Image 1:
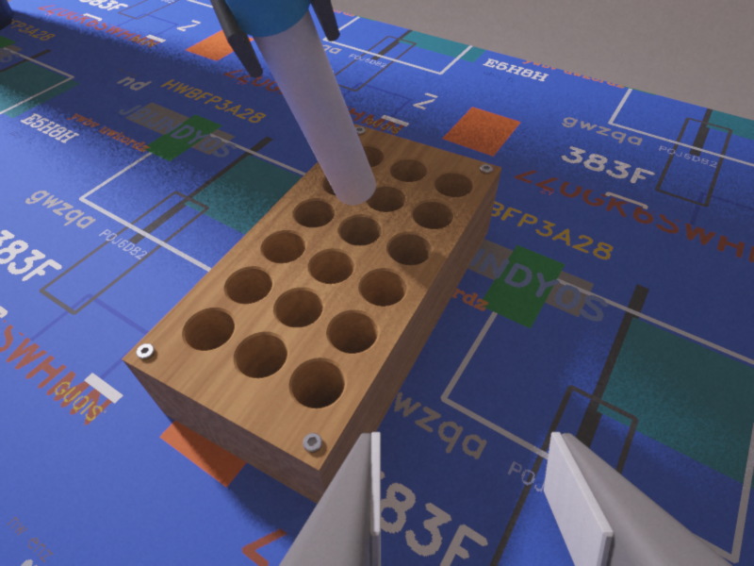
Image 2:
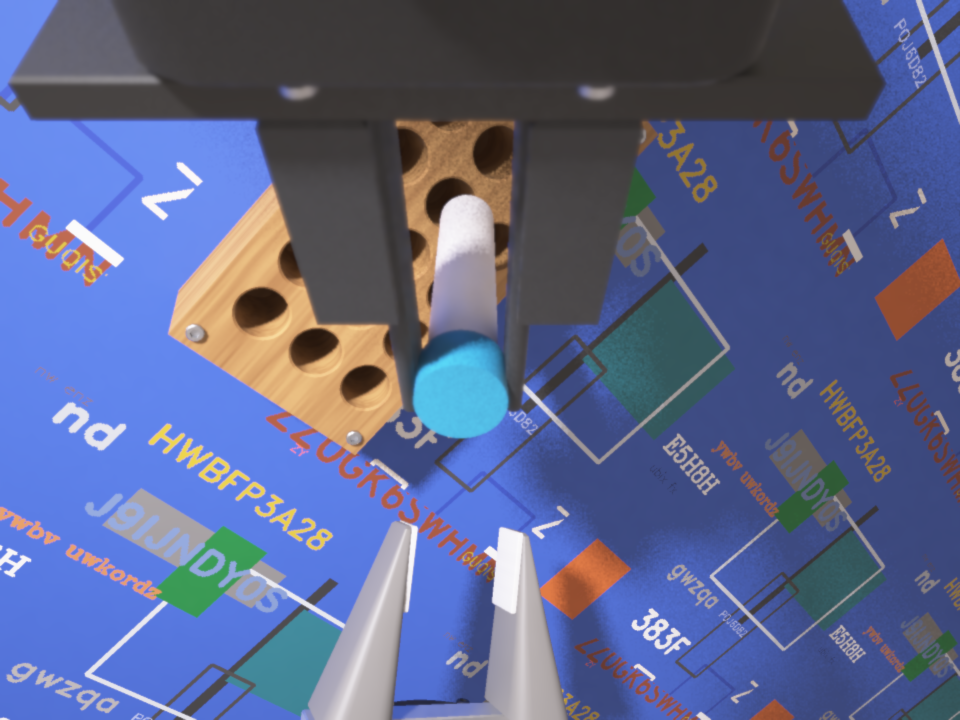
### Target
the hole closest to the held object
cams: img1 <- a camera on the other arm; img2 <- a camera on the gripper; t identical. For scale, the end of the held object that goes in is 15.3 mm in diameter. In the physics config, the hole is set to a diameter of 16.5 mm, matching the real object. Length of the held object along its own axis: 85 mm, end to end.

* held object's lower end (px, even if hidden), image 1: (356, 188)
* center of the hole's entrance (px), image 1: (360, 229)
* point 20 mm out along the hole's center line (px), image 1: (358, 190)
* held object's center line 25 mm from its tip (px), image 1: (335, 143)
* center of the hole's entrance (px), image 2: (451, 204)
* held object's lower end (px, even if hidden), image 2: (467, 218)
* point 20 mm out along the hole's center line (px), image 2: (469, 220)
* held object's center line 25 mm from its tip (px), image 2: (465, 258)
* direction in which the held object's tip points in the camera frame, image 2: [0.00, -0.58, 0.81]
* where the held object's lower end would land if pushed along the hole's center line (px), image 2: (449, 202)
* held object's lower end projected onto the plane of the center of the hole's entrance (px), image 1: (358, 228)
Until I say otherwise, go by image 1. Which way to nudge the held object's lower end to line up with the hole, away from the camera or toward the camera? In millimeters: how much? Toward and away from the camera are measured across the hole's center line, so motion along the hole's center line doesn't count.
0.5 mm toward
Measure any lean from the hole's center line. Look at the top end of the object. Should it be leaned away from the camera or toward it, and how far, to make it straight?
Away from the camera, 14 degrees
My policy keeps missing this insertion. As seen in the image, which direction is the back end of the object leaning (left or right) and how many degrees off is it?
Left, 13 degrees
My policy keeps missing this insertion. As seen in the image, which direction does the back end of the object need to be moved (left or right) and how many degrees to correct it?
Right, 13 degrees
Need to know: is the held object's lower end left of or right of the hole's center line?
left
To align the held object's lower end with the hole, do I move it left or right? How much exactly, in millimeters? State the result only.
0.7 mm right
